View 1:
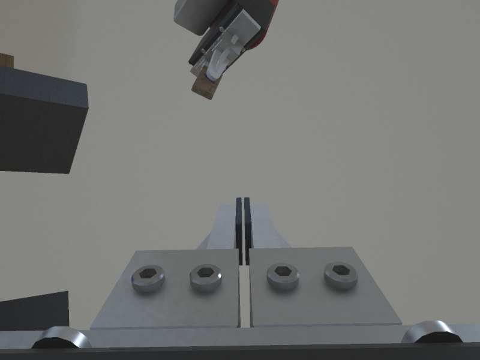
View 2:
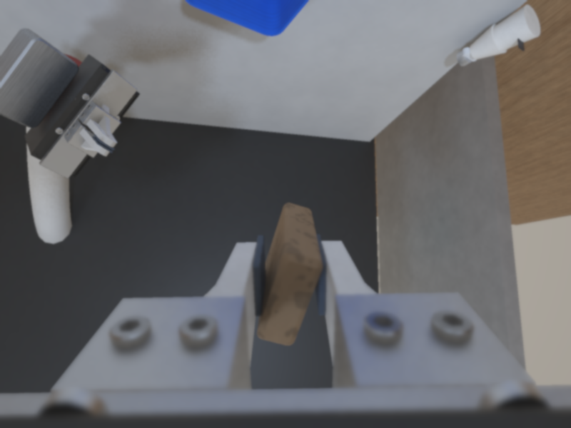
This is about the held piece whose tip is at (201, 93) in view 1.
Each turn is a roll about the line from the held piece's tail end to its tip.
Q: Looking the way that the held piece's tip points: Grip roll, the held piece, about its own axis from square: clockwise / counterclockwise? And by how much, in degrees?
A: Clockwise, 18°
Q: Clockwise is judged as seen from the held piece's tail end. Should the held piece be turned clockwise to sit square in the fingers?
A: No
